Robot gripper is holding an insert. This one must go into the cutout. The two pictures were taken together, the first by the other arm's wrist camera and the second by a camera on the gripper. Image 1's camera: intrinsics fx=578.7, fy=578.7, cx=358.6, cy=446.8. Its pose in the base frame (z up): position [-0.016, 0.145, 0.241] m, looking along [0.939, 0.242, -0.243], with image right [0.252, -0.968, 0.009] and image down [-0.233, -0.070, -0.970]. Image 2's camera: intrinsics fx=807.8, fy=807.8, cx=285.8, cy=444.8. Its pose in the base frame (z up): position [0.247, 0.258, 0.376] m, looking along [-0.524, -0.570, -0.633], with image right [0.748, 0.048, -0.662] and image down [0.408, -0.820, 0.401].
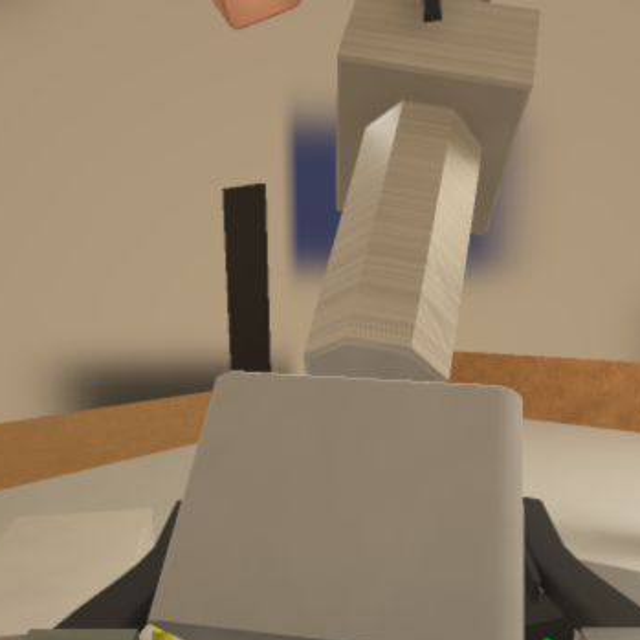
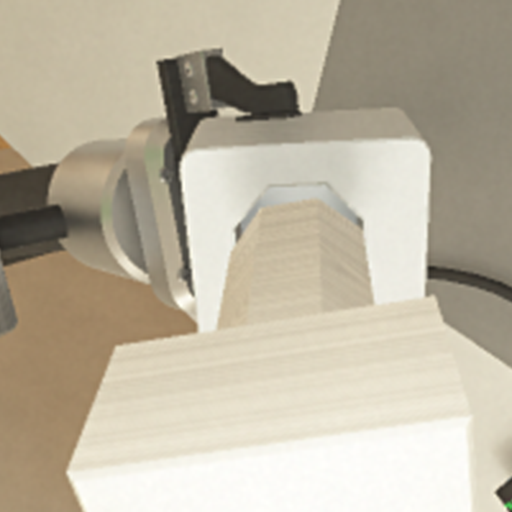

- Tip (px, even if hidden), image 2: (300, 264)
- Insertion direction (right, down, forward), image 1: [-0.12, 0.88, -0.45]
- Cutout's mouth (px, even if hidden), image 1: (375, 455)
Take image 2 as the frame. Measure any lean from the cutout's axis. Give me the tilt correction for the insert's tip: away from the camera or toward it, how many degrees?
Away from the camera, 4°
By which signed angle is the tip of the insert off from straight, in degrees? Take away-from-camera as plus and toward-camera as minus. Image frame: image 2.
-4°
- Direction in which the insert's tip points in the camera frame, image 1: [-0.19, 0.89, -0.42]
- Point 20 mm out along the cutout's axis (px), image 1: (384, 381)
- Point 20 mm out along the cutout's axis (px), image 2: (301, 277)
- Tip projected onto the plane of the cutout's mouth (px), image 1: (363, 454)
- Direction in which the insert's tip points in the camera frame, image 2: [0.02, -0.58, 0.81]
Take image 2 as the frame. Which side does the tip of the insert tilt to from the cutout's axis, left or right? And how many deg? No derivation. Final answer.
Right, 1 deg
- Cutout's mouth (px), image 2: (300, 252)
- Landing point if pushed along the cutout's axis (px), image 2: (299, 242)
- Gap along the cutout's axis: 1.83 cm
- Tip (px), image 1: (373, 386)
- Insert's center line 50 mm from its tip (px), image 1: (404, 235)
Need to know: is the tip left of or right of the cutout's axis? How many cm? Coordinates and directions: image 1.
Left, 0.27 cm
